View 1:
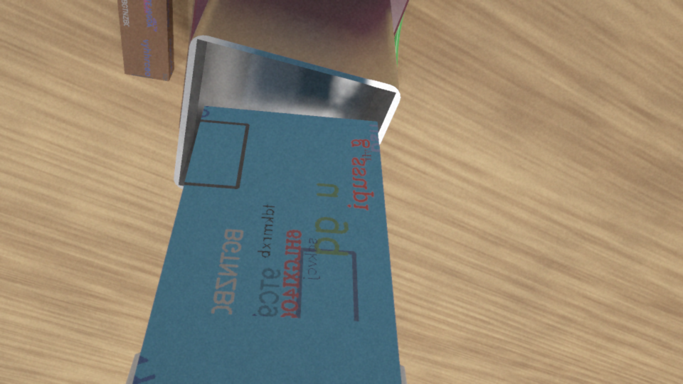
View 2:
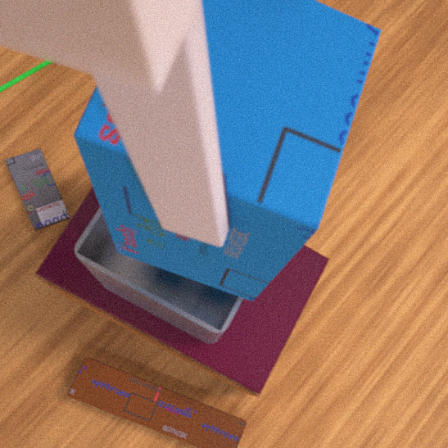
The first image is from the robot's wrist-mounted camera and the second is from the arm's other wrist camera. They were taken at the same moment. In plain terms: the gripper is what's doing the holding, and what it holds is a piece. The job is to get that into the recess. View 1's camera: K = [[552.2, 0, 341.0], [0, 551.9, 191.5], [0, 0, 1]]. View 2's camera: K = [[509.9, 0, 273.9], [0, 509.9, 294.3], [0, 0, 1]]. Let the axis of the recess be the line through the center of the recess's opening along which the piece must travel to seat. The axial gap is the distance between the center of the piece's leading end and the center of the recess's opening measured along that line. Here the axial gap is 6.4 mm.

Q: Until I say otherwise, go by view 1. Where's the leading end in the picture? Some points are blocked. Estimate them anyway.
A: (287, 174)

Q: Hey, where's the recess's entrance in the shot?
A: (278, 142)

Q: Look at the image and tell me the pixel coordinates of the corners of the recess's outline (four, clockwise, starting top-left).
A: (197, 38), (396, 92), (340, 220), (178, 185)

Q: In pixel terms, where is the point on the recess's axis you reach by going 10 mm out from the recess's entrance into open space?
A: (275, 166)

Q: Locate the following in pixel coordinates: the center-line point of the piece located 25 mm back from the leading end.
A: (282, 245)

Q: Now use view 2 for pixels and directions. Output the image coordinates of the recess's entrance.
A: (189, 224)

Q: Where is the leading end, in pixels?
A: (209, 215)

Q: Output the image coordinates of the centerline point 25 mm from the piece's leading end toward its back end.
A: (216, 183)

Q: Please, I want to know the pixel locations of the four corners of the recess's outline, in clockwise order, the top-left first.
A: (159, 123), (292, 199), (220, 330), (76, 252)

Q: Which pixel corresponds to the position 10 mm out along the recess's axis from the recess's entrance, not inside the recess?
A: (189, 215)

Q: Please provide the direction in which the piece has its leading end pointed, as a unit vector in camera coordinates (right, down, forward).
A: [-0.20, 0.18, 0.96]

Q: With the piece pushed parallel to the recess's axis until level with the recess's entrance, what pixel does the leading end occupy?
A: (208, 221)

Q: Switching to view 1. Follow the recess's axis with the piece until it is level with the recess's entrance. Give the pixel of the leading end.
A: (289, 158)

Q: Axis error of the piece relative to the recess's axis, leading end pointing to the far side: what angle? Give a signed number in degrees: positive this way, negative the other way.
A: -1

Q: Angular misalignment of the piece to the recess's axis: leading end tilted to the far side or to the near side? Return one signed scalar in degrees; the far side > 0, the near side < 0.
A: -1

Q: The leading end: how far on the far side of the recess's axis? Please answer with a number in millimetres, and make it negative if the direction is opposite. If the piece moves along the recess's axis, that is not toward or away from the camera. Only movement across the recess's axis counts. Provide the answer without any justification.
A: 5.2

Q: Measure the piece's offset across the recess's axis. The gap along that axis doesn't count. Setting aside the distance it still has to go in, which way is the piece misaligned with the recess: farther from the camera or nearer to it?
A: Farther

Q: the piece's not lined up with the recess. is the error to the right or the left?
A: to the right

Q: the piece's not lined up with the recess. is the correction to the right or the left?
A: to the left

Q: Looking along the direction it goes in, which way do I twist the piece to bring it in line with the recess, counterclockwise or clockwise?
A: Twist it 10° clockwise.

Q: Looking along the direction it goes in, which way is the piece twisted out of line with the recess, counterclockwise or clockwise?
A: It's twisted 10° counterclockwise out of line.

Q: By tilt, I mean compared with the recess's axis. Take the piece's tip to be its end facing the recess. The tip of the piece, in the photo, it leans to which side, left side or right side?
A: left

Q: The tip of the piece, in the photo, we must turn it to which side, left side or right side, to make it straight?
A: right
